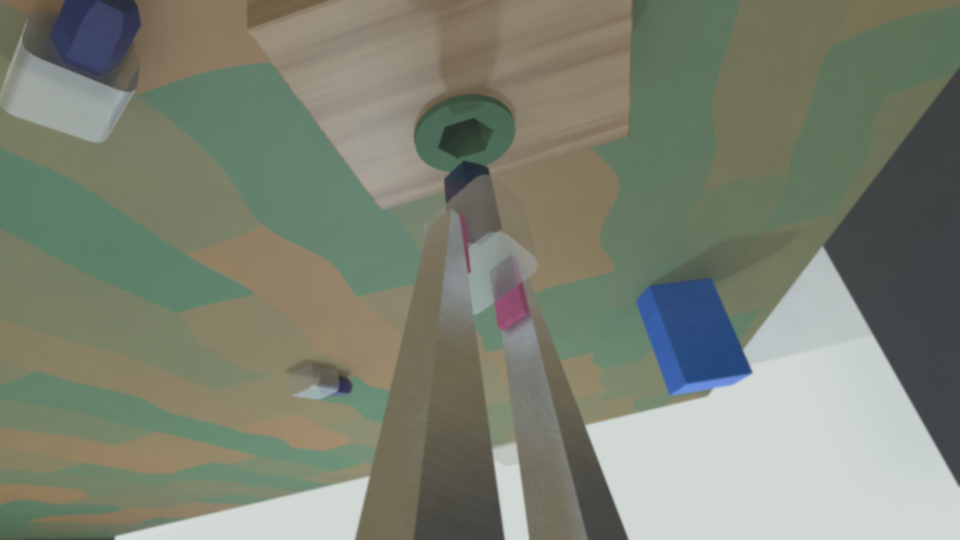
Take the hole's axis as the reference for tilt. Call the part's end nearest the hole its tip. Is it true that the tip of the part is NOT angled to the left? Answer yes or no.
yes

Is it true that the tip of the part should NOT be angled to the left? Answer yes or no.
no

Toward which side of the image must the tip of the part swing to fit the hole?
Left

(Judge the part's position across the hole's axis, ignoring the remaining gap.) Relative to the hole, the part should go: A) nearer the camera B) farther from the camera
A

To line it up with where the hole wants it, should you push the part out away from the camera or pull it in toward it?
Pull in

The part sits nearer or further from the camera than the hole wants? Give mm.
Further, 0.8 mm.

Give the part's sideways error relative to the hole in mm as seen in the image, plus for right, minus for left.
-1.9 mm

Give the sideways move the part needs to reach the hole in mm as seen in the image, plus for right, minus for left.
+1.9 mm

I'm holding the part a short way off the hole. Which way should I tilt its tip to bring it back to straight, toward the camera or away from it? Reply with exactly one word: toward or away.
toward

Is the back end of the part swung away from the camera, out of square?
No
